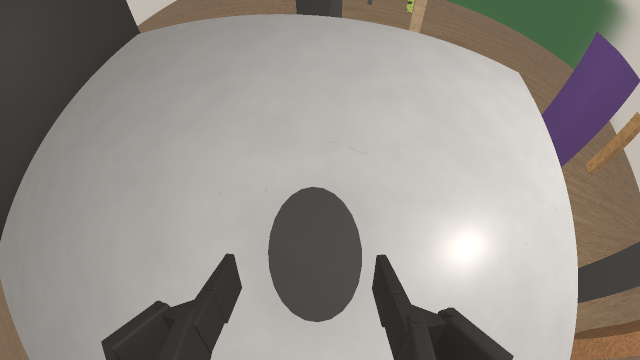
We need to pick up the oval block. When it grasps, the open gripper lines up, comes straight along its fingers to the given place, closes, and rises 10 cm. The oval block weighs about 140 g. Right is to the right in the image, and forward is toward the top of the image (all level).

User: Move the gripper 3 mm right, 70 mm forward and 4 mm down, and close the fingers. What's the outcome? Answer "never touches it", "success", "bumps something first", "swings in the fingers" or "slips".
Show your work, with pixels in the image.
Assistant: Open fingertips: [256, 172] and [367, 170]
Their height above the table: 52 mm
Way in: clear.
Between the pads: nothing. They close 19 mm to the side of it.
Answer: never touches it
